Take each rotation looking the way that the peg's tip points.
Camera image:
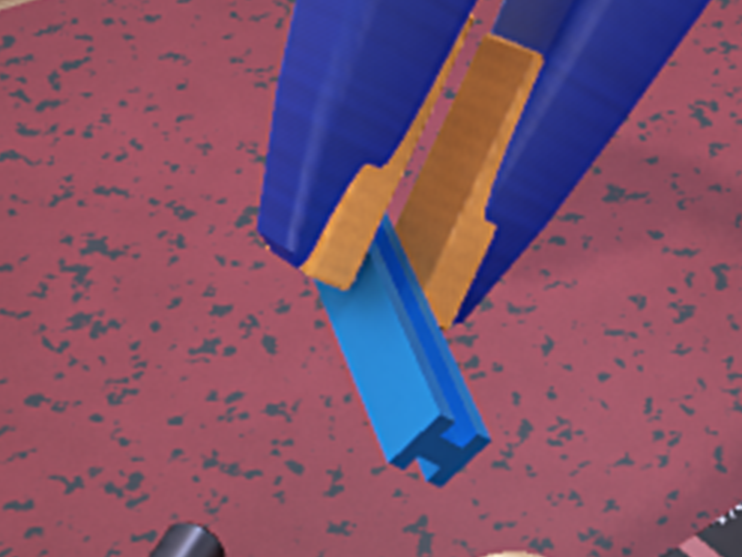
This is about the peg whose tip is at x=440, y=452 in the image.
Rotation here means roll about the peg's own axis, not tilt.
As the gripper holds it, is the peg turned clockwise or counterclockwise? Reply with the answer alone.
counterclockwise
